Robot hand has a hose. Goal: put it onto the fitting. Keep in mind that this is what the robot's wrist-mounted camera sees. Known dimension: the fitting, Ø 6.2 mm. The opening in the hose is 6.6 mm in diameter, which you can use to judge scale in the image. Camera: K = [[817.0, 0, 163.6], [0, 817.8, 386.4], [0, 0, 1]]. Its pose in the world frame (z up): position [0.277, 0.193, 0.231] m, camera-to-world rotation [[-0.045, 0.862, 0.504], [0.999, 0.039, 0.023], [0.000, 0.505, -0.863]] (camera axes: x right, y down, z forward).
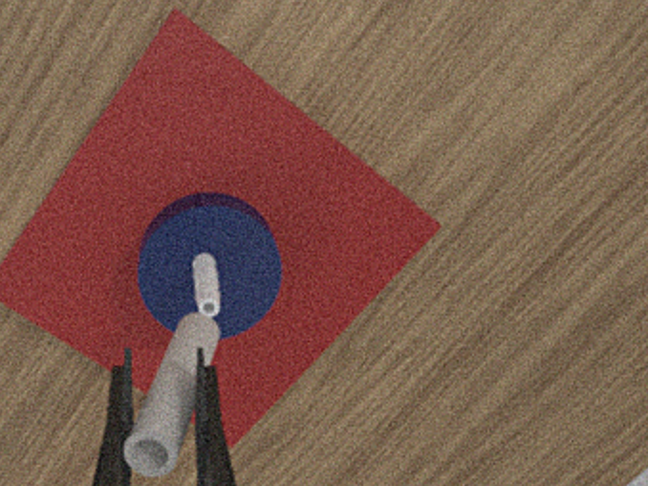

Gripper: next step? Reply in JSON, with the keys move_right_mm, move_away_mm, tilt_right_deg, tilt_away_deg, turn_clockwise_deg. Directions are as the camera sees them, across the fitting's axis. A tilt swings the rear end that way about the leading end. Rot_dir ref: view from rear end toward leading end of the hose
{"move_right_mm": 3.1, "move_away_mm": -1.5, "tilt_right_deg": 11, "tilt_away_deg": 3, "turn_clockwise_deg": 0}

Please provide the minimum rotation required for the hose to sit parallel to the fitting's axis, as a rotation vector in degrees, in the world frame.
[-12, 1, 0]

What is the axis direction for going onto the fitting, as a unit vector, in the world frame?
[0.00, 0.00, -1.00]

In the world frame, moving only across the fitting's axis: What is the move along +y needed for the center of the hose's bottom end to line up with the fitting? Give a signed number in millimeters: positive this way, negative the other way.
2.9

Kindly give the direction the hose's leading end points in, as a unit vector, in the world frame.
[0.01, 0.20, -0.98]

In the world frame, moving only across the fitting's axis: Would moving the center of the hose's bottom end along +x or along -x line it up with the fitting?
-x

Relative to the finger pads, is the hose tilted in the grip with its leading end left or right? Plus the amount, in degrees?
right, 11.6°

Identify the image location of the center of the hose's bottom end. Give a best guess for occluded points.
(198, 331)

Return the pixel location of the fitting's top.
(209, 307)

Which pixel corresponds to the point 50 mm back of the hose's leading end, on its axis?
(154, 444)

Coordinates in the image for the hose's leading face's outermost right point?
(219, 331)

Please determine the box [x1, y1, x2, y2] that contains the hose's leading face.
[177, 312, 219, 350]

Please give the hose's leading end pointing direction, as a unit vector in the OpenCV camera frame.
[0.20, -0.48, 0.86]

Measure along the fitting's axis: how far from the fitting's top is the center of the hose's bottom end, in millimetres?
9.5 mm

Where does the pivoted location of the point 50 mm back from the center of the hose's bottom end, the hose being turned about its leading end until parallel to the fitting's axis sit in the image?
(208, 452)

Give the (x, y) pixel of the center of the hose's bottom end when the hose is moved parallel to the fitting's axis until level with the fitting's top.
(197, 314)
